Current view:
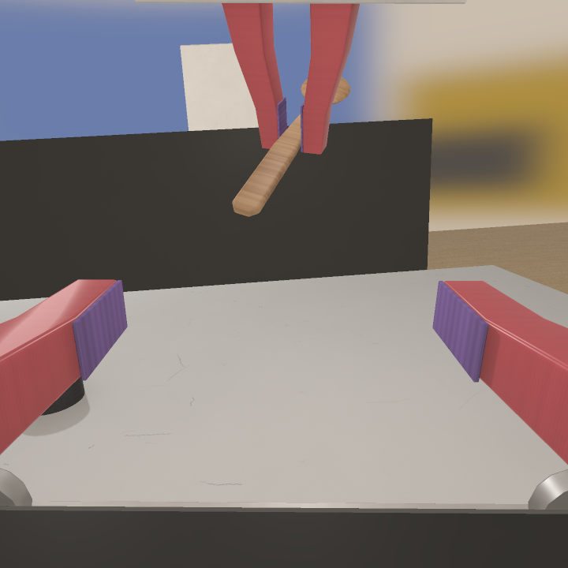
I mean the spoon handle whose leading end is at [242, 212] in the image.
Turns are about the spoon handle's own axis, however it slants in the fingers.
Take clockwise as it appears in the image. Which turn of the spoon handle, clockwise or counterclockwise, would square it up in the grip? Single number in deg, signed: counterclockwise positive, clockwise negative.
+10

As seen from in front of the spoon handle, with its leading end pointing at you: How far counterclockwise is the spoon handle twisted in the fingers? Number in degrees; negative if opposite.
-10
